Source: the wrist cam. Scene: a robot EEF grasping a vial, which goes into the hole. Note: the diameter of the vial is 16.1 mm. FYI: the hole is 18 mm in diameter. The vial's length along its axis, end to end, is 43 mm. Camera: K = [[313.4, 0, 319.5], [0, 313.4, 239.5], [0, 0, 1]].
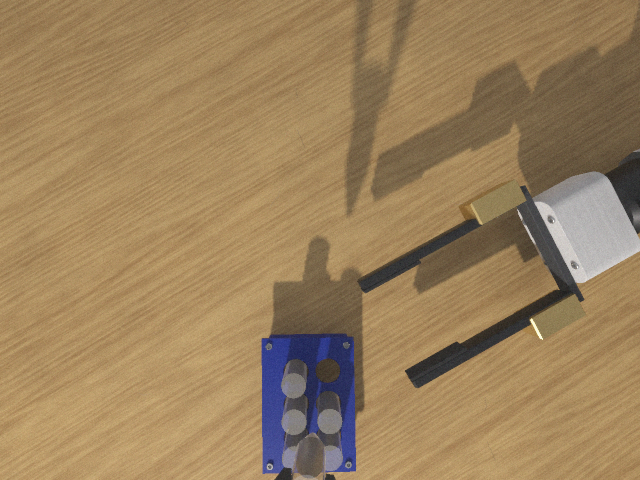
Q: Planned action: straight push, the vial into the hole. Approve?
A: No. Tilt the vial's back end 3° right, pivoting on its tip. Move the vial 11 mm right and 20 mm toward the camera. Then slide it straight in.

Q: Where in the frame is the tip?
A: [312, 435]

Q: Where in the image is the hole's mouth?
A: [327, 371]

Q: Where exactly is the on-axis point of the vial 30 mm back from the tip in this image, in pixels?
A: [308, 472]

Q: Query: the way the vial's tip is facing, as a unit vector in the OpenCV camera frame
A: [0.05, 0.03, 1.00]

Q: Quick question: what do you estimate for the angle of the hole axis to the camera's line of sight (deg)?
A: 21°

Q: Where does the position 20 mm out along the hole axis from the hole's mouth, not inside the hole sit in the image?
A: [329, 382]

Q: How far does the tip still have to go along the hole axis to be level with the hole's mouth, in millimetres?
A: 44 mm

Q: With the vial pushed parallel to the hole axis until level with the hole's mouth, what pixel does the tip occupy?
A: [313, 399]

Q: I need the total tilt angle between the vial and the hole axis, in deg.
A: 3°
